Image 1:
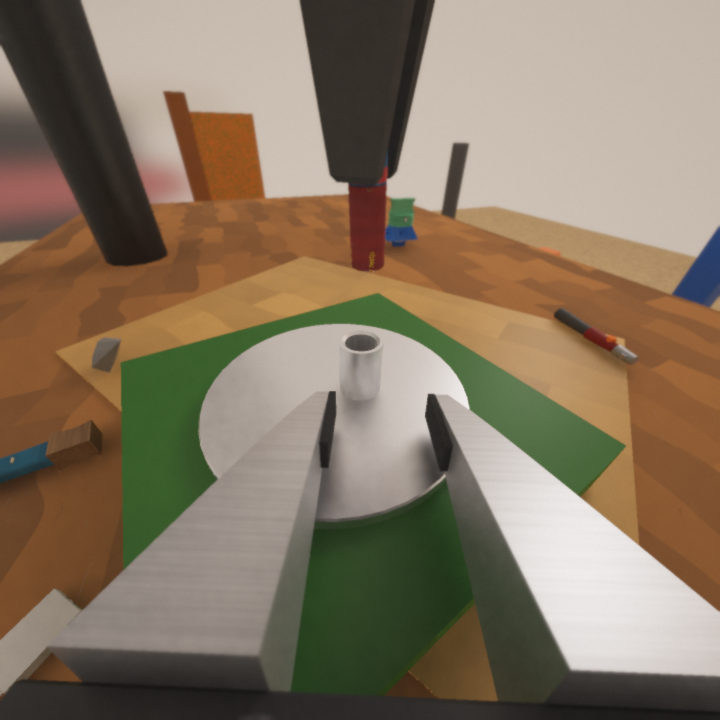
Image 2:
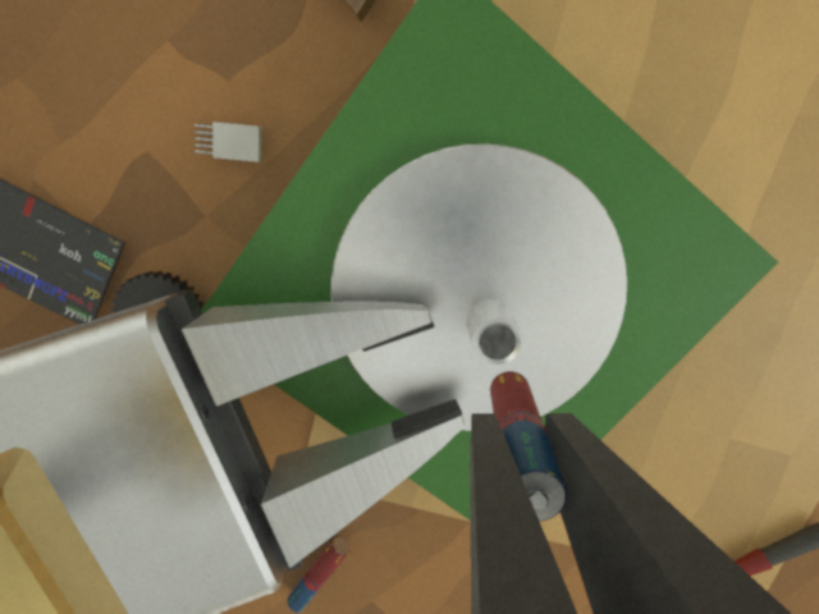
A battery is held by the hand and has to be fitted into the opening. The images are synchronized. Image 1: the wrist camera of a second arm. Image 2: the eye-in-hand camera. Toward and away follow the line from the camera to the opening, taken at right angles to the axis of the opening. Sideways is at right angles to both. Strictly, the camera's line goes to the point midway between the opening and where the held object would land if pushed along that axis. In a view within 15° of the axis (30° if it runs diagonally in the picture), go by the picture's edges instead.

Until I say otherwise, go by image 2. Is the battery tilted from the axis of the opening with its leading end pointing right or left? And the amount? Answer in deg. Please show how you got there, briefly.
Leading end at (509, 389)
30 mm back along its center line: (525, 452)
If it were straight, that would be at (533, 454)
The difference has a component of 7.0 px left
At about 5.0 px/mm, that's 7.0 / 5.0 = 1.4 mm
Its back end leans asin(1.4 / 30) = 3° that way, so its leading end points right
Answer: Right, 3°
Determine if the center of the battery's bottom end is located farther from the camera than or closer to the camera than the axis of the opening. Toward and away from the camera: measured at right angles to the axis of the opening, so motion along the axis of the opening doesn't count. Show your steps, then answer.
Image 2: leading end at (509, 389), opening at (498, 343)
Image 1: leading end at (367, 265), opening at (361, 340)
Let g be the gap along the axis, d the offset away from image 2's camera, and s the offset to the right in image 2
s ≈ -1.6 mm
In image 2 it looks 12.1 mm out along the axis: 0.37 g + 0.93 d + 0.01 s = 12.1
In image 1 it looks 23.8 mm out along the axis: 0.84 g + 0.04 d + 0.55 s = 23.8
Solving: g = 29.3 mm, d = 1.4 mm
Answer: Farther
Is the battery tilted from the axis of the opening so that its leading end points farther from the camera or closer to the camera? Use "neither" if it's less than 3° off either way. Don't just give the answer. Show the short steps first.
If it were straight, the battery would be seen about 27° from end-on
It's seen about 25° from end-on
Its back end leans 27 - 25 = 2° closer to the camera, so its leading end points farther from the camera
Answer: neither
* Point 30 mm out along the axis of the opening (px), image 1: (362, 262)
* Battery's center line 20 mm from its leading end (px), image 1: (367, 195)
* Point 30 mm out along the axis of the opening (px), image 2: (514, 383)
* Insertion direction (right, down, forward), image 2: [0.01, -0.25, 0.97]
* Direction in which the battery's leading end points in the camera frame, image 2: [0.07, -0.23, 0.97]
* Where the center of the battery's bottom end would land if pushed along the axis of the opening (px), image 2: (494, 349)
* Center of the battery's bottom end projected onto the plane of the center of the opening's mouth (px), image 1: (365, 342)
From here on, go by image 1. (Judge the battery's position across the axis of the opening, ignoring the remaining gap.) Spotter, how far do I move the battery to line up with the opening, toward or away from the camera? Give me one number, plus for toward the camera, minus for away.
-1.5 mm
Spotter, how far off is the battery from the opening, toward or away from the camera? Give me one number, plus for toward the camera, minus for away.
+1.5 mm
